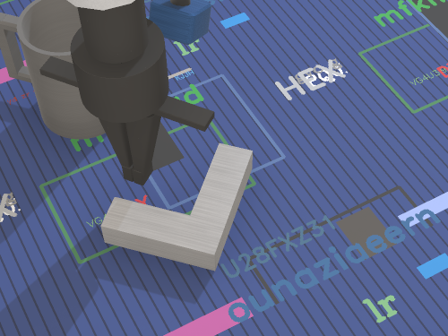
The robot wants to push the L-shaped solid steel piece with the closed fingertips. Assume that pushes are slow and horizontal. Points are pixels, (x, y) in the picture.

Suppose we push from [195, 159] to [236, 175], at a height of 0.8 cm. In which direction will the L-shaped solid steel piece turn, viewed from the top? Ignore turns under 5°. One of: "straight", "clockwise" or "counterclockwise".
clockwise
